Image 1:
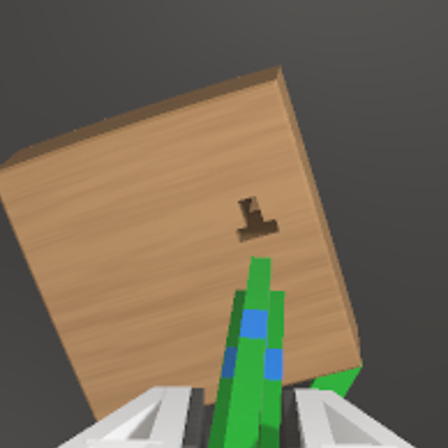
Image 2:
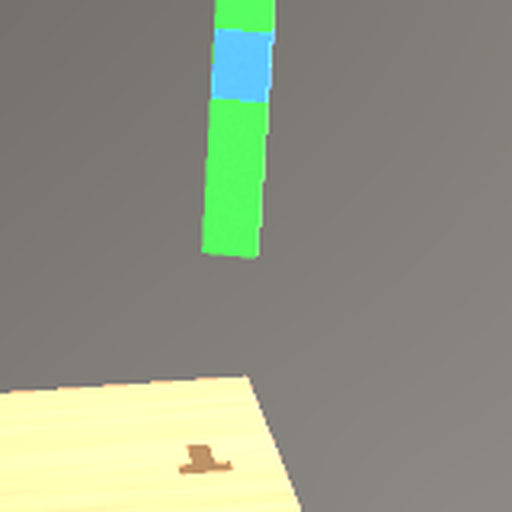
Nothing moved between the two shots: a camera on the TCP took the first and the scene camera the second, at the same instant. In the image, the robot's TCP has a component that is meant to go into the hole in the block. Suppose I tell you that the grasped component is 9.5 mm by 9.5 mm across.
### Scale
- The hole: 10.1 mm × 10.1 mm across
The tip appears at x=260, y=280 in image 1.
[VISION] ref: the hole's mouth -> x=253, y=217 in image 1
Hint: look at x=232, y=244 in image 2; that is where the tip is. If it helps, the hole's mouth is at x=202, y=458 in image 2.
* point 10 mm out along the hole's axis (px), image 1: x=250, y=231
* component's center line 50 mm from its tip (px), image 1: x=248, y=396
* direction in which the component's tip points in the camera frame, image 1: [0.01, -0.49, 0.87]
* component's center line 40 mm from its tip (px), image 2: x=246, y=21
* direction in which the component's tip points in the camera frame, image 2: [-0.03, 0.83, 0.56]
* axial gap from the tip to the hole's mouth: 43.6 mm
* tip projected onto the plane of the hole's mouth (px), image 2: x=223, y=457
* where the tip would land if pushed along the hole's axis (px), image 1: x=269, y=214
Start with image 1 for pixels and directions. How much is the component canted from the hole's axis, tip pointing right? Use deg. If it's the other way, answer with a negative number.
0
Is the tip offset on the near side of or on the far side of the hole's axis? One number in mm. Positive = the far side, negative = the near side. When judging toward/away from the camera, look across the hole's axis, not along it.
-1.6
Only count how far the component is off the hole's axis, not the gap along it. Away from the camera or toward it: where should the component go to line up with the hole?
Away from it
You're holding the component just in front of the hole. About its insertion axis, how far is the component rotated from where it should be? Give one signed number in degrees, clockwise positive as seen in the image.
+19°
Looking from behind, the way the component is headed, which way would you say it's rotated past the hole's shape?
Clockwise.
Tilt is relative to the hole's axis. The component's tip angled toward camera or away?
away
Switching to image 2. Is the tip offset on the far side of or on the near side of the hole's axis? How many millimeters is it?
far side, 0.7 mm
